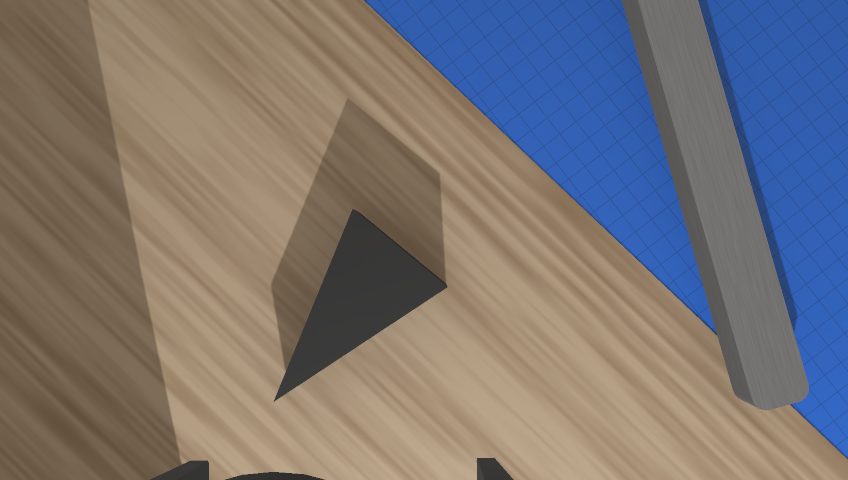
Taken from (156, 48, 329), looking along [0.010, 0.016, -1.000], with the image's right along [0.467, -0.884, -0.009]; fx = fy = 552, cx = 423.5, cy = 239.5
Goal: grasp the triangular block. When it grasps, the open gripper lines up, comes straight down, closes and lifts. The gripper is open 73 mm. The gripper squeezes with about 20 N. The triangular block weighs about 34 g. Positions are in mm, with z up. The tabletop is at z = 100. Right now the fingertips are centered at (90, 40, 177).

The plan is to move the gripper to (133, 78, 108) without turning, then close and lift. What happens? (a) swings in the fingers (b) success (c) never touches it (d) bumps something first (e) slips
d

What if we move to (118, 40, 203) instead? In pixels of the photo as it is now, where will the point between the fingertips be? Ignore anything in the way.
(380, 416)
